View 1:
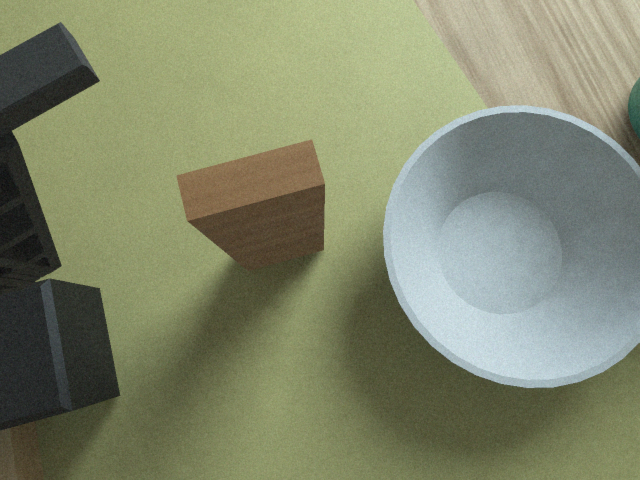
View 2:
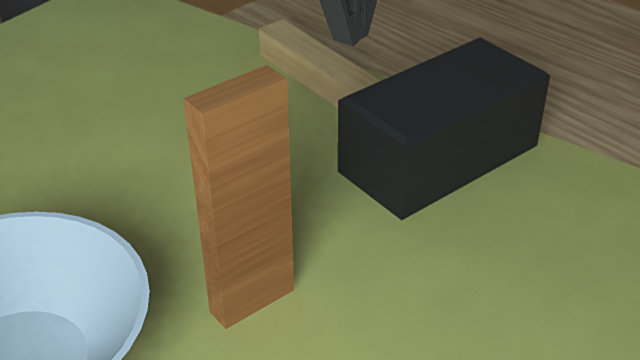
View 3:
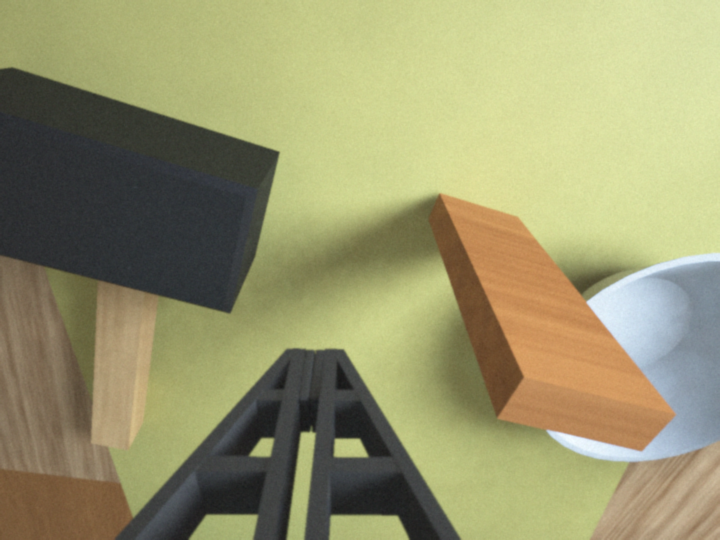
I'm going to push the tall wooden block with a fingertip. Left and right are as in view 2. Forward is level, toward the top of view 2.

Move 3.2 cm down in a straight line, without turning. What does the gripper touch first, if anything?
Nothing
